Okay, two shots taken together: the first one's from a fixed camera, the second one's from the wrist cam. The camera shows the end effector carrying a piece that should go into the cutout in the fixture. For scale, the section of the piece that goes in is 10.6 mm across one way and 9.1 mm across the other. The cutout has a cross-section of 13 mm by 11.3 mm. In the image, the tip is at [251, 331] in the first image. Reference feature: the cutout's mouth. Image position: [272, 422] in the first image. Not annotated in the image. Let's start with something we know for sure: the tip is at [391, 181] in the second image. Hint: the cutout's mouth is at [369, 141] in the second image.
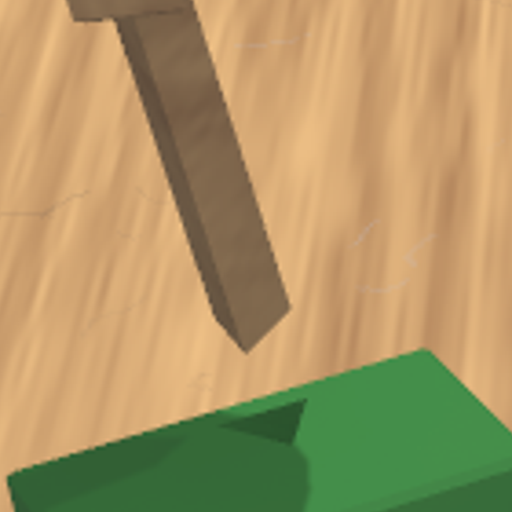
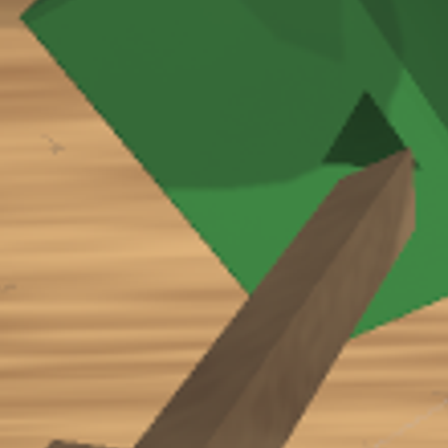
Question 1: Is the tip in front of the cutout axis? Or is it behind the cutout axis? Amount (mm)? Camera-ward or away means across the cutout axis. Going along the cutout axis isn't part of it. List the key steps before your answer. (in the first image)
The first image: tip at [251, 331], cutout at [272, 422]
The second image: tip at [391, 181], cutout at [369, 141]
Let g be the gap along the axis, d the offset away from the first image's camera, and s the offset to the right in the first image
s ≈ -0.3 mm
In the first image it looks 12.5 mm out along the axis: 0.88 g + 0.47 d = 12.5
In the second image it looks 3.9 mm across the axis (right is positive): 0.83 d + 0.56 s = 3.9
Solving: g = 11.6 mm, d = 4.9 mm
Answer: behind, 4.9 mm
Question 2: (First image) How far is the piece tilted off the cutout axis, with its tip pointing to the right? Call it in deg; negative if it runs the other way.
6
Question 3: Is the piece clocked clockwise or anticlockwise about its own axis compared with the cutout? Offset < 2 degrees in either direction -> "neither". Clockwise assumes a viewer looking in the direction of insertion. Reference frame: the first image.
clockwise
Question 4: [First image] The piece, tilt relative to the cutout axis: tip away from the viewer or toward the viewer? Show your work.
If it were straight, the piece would be seen about 63° from end-on
It's seen about 55° from end-on
Its tail end leans 63 - 55 = 8° toward the viewer, so its tip points away from the viewer
Answer: away
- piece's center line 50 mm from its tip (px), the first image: [148, 15]
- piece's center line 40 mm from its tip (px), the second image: [241, 400]
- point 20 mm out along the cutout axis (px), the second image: [337, 232]
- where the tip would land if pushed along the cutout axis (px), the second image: [405, 132]
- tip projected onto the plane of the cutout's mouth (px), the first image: [266, 406]
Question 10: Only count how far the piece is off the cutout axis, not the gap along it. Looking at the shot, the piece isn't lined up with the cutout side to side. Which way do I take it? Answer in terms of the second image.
Left
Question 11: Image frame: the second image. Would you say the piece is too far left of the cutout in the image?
No
